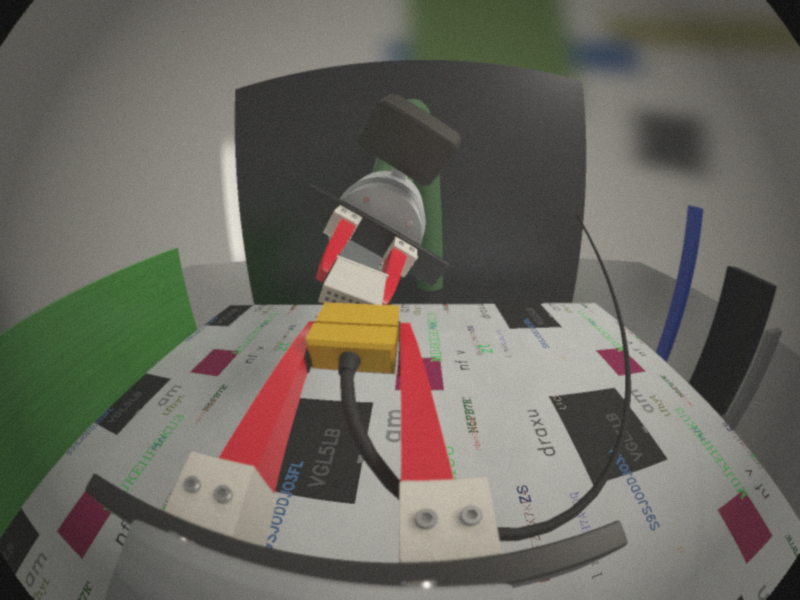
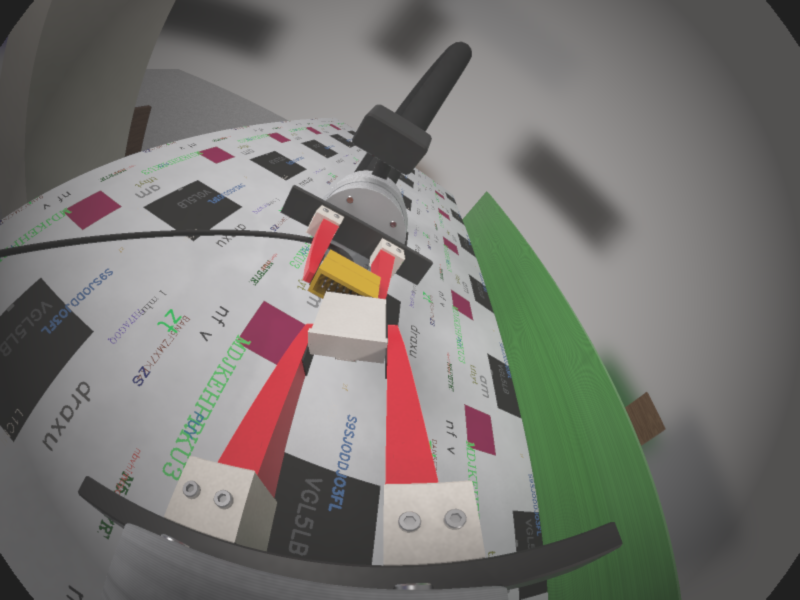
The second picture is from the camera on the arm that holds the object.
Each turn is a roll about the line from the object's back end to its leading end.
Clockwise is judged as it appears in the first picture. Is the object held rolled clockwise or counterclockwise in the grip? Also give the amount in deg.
counterclockwise, 8 deg
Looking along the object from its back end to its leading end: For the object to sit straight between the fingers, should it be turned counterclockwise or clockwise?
counterclockwise
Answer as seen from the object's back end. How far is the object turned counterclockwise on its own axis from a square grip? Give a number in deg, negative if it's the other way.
-8
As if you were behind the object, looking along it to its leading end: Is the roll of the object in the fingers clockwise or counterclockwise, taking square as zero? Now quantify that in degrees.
clockwise, 8 deg
